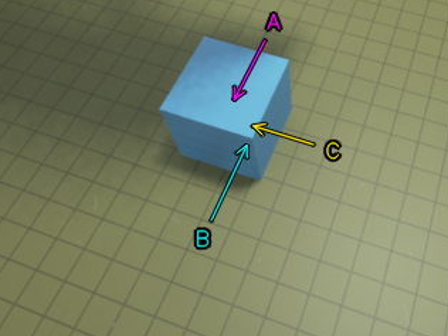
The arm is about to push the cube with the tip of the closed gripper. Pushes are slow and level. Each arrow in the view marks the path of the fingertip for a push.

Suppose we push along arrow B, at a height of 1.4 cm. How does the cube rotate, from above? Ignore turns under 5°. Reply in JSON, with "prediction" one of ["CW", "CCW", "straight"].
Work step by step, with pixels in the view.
The push goes from (211, 220) to (246, 145).
In the view, it goes mostly up.
The center of mass is at (232, 109). Projected to the push's height, it's at (235, 119).
The push's line passes right of the center of mass.
Pushing up, right of the center of mass, turns it counterclockwise.
Answer: {"prediction": "CCW"}
